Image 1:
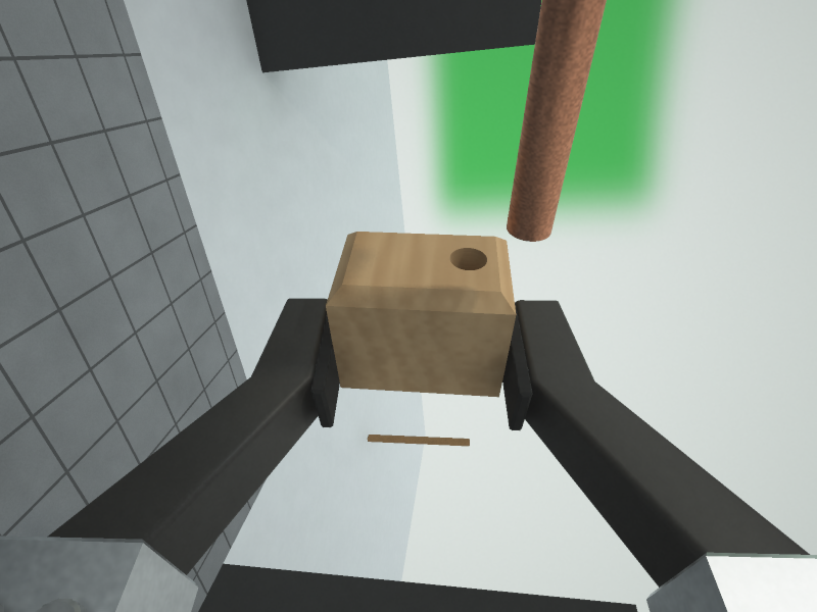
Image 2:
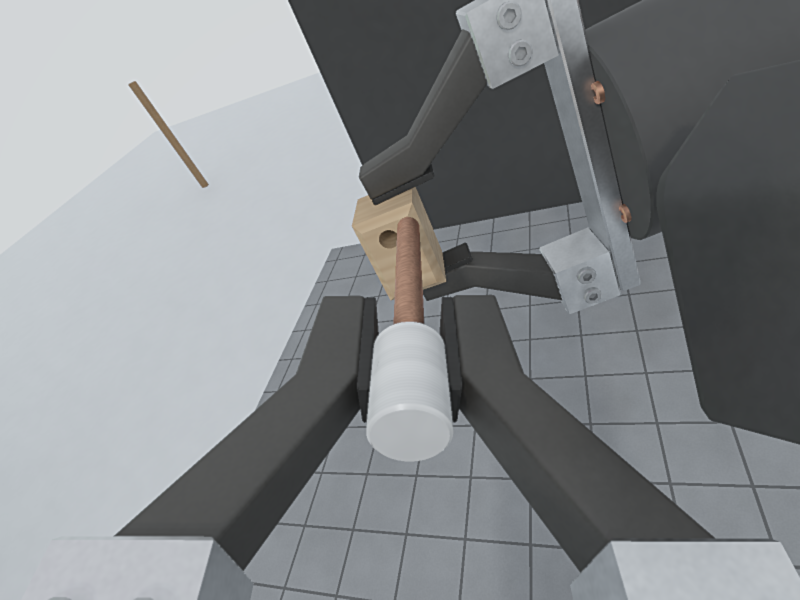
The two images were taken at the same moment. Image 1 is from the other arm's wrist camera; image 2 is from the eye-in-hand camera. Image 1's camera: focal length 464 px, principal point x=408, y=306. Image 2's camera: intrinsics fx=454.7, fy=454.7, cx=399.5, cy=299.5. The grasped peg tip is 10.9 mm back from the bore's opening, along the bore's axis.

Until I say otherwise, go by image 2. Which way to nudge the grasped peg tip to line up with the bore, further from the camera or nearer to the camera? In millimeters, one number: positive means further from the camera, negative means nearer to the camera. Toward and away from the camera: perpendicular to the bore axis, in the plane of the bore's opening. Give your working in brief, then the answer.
Image 2: tip at x=408, y=227, bore at x=389, y=239
Image 1: tip at x=528, y=228, bore at x=468, y=258
Let g be the gap along the axis, d the offset away from image 2's camera, and s the offset to the right in image 2
s ≈ 4.7 mm
In image 2 it looks -3.2 mm out along the axis: 0.46 g + 0.89 d - 0.04 s = -3.2
In image 1 it looks 4.1 mm out along the axis: 0.8 g + 0.21 d - 0.56 s = 4.1
Solving: g = 10.8 mm, d = -8.9 mm
Answer: +8.9
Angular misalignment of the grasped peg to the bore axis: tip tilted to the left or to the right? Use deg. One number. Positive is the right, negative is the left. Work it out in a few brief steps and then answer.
Tip at x=408, y=227
50 mm back along its center line: x=409, y=375
If it were straight, that would be at x=409, y=375
The difference has a component of 0.0 px to the right
At about 6.77 px/mm, that's 0.0 / 6.77 = 0.0 mm
Its rear end leans asin(0.0 / 50) = 0° that way
Answer: 0
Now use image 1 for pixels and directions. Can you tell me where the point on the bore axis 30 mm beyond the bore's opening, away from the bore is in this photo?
x=490, y=30
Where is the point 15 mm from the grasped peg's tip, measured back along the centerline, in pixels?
x=554, y=98
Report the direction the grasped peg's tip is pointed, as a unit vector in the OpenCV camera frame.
[0.01, 0.73, 0.68]
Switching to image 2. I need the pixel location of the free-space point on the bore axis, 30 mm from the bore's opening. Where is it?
x=384, y=303
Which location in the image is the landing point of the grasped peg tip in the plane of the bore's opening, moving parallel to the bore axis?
x=408, y=208
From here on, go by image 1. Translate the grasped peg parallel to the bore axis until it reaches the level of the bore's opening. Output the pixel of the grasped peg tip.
x=515, y=296
